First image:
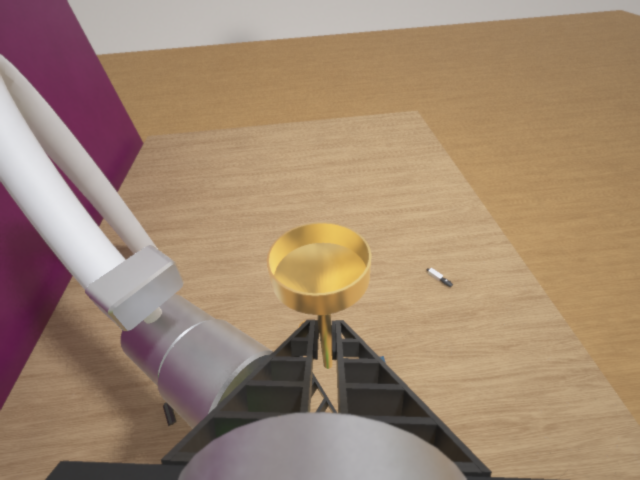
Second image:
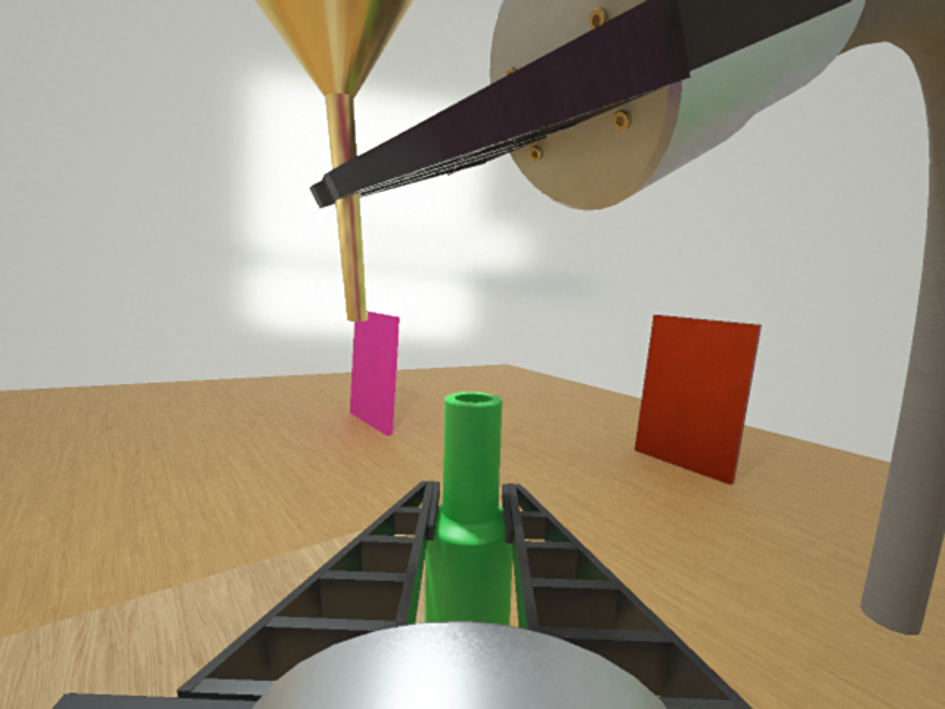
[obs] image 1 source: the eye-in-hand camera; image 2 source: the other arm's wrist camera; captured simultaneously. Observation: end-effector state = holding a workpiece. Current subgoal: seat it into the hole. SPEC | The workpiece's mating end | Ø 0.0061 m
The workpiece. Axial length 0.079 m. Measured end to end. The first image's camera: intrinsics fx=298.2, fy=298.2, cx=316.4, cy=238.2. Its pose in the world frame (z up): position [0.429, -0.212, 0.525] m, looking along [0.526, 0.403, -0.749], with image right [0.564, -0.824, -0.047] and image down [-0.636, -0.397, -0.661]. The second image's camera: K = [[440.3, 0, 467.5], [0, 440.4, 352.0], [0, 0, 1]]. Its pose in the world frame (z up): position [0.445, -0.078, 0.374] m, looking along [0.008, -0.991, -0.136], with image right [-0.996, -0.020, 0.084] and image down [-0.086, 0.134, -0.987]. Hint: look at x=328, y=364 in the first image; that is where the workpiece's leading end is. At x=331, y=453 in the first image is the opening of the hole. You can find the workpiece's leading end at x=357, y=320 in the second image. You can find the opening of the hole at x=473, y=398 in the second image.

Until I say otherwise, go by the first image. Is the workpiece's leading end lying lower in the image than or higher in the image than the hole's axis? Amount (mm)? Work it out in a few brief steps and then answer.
Tip at x=328, y=364, hole at x=331, y=453
Gap along the axis ≈ 22.9 mm
Pushed straight in, it lands at x=327, y=379
Its miss has a component of 73.2 px toward the top of the picture
Scale that way ≈ 2.12 px/mm
Offset = 73.2 / 2.12 = 34.5 mm
Answer: 34.5 mm higher
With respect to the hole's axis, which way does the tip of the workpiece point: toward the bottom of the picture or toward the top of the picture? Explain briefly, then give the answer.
Tip at x=328, y=364
50 mm back along its center line: x=323, y=305
If it were straight, that would be at x=329, y=314
The difference has a component of 10.2 px toward the top of the picture
At about 2.19 px/mm, that's 10.2 / 2.19 = 4.7 mm
Its tail end leans asin(4.7 / 50) = 5° that way, so its tip points toward the bottom of the picture
Answer: Down
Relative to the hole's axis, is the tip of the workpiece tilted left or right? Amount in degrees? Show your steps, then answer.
Tip at x=328, y=364
50 mm back along its center line: x=323, y=305
If it were straight, that would be at x=329, y=314
The difference has a component of 6.5 px left
At about 2.48 px/mm, that's 6.5 / 2.48 = 2.6 mm
Its tail end leans asin(2.6 / 50) = 3° that way, so its tip points right
Answer: 3° right
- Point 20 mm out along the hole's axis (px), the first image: x=332, y=445
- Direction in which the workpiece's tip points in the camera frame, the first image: [0.07, 0.76, 0.65]
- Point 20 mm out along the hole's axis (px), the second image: x=475, y=328
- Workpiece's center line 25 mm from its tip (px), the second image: x=348, y=208
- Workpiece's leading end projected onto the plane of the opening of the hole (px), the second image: x=357, y=414
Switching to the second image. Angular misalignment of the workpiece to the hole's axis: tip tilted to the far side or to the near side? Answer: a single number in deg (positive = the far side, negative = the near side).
5
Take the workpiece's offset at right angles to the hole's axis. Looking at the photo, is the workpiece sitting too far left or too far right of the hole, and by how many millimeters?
Too far left, 30.1 mm
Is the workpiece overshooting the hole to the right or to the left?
left
